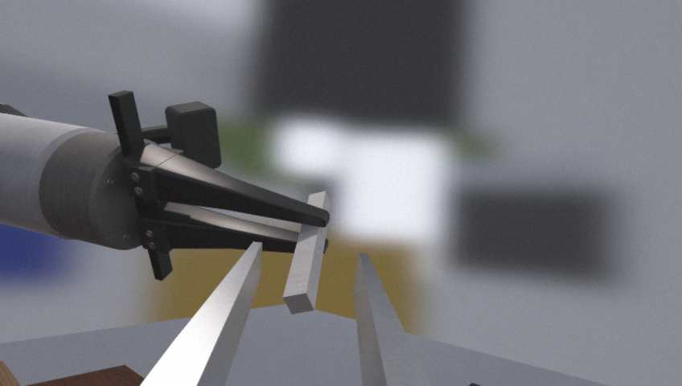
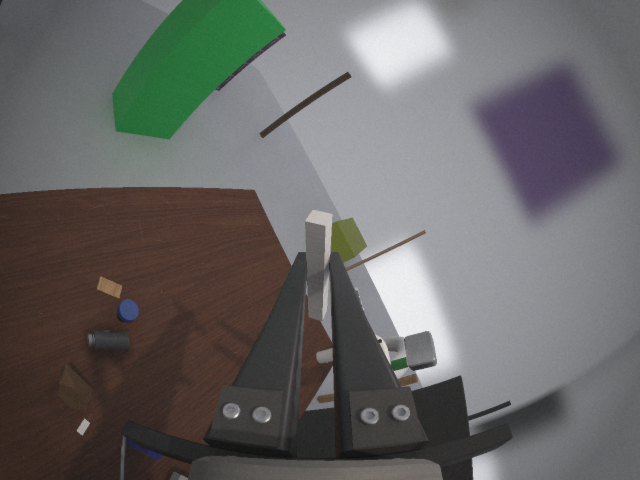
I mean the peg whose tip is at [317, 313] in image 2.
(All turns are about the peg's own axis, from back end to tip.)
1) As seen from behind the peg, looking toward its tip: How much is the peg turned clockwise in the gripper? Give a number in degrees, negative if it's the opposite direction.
20
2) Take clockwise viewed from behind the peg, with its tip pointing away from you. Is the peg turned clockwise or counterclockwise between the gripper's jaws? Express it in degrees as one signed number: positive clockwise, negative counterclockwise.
20
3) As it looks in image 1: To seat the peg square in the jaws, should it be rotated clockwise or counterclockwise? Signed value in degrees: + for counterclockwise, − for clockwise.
-20
